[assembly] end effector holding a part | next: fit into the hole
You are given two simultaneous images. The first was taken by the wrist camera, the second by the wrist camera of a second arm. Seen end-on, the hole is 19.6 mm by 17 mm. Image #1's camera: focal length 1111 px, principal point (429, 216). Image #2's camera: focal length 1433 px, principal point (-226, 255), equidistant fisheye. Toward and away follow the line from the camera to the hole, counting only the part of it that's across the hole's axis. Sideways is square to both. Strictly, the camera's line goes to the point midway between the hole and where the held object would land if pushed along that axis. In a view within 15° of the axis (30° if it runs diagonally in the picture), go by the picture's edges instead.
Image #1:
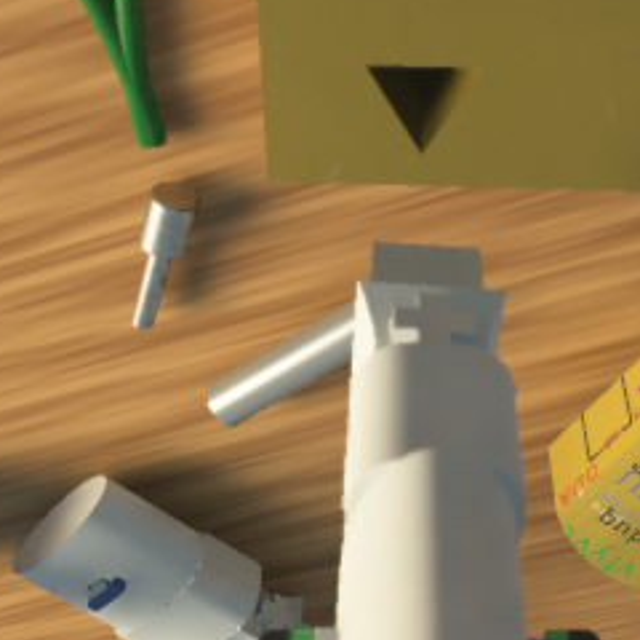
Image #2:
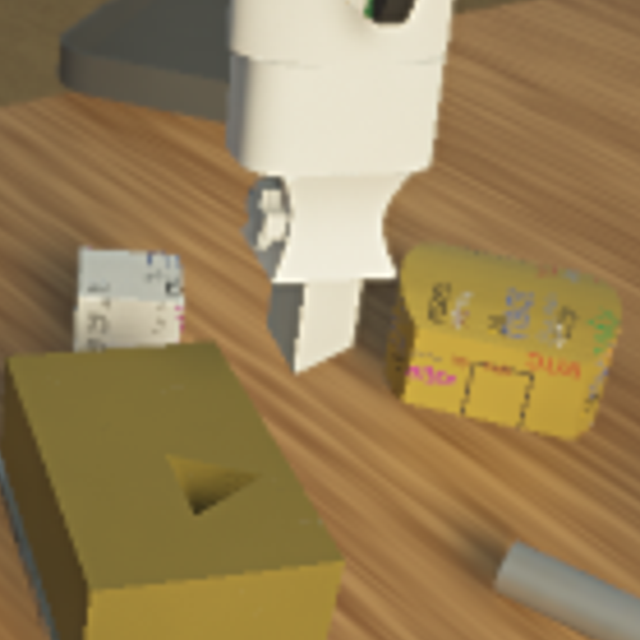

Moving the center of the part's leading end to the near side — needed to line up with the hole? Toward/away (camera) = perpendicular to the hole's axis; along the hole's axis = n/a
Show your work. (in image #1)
Image #1: tip at (424, 268), hole at (423, 97)
Image #2: tip at (303, 350), hole at (208, 481)
Let g be the gap along the axis, d the offset away from image #1's camera, and s the offset to the right in image #1
s ≈ 0.3 mm
In image #1 it looks 26.6 mm out along the axis: 0.47 g + 0.88 d = 26.6
In image #2 it looks 25.9 mm out along the axis: 0.81 g + 0.24 d + 0.53 s = 25.9
Solving: g = 27.1 mm, d = 15.7 mm
Answer: yes
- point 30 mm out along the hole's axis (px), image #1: (422, 194)
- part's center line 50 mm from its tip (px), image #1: (427, 518)
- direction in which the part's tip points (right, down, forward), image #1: [-0.01, -0.56, 0.83]
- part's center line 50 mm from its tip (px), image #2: (335, 89)
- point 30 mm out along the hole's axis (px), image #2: (227, 344)
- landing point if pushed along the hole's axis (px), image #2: (282, 471)
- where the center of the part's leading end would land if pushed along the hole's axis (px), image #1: (424, 176)
